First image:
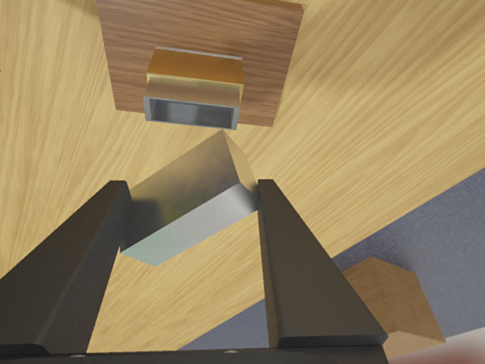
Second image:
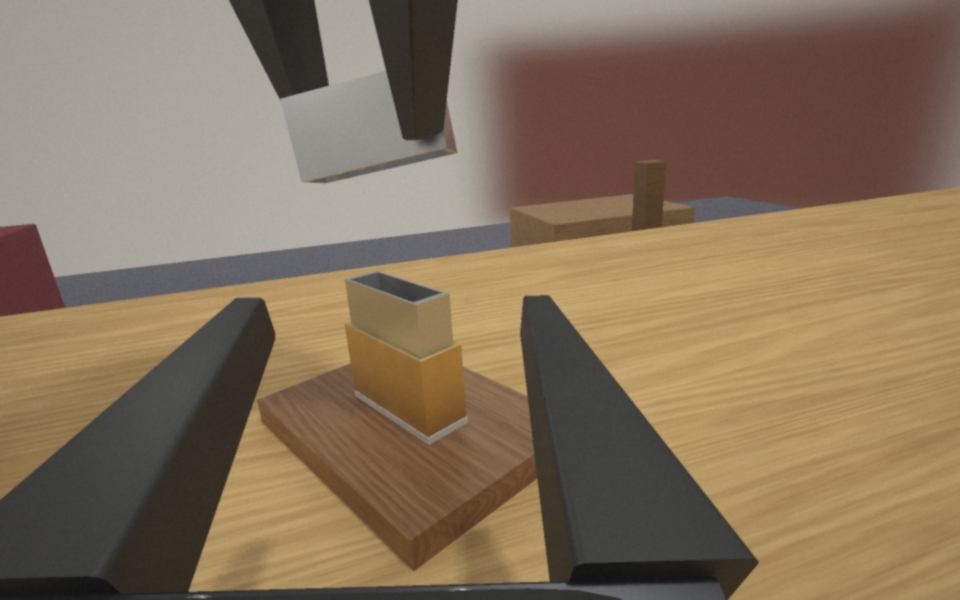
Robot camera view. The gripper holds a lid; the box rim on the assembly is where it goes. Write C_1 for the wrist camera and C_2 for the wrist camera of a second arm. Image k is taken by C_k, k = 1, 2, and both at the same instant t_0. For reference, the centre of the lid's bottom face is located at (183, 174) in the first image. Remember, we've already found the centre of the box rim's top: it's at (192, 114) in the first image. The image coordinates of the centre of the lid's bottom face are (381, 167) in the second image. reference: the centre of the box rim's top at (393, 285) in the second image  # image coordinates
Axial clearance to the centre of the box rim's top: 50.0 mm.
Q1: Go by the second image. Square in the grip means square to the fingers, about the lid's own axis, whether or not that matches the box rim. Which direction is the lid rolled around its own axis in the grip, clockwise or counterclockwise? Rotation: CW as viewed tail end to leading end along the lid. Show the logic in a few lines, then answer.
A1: Across its leading end, its midline runs from (314, 183) to (452, 151)
Square in the fingers, that would run from (339, 181) to (432, 150)
So it's rolled about 31° counterclockwise
So: Counterclockwise
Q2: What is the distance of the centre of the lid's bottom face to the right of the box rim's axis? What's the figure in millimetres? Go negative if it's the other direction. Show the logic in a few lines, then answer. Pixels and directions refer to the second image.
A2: Leading end at (381, 167), box rim at (393, 285)
Gap along the axis ≈ 50.0 mm
Pushed straight on, it lands at (395, 285)
Its miss has a component of 1.4 px right
Scale that way ≈ 2.33 px/mm
Offset = 1.4 / 2.33 = 0.6 mm
So: +0.6
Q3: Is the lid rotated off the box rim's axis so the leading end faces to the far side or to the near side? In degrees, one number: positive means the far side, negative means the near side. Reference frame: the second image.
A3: -11
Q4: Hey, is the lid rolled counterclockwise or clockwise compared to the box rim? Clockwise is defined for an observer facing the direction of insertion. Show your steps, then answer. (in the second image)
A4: Across its leading end, its midline runs from (314, 183) to (452, 151)
Matched to the box rim, that would run from (347, 180) to (424, 150)
So it's rolled about 39° counterclockwise
So: Counterclockwise
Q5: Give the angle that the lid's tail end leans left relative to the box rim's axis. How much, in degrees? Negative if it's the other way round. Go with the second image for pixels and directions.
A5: +6
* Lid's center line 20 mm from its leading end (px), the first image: (189, 207)
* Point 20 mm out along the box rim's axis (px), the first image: (189, 135)
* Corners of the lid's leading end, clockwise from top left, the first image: (120, 194), (222, 128), (245, 154), (151, 212)
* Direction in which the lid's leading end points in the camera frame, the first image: [-0.25, -0.73, 0.63]
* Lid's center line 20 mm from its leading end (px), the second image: (369, 116)
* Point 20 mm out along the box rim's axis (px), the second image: (388, 240)
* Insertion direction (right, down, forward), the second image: [0.05, 0.94, 0.34]
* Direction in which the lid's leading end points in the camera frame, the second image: [0.20, 0.97, 0.17]
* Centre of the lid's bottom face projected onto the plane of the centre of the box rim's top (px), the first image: (192, 115)
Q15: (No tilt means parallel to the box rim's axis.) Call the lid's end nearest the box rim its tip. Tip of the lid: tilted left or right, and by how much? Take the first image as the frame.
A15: Left by 13°
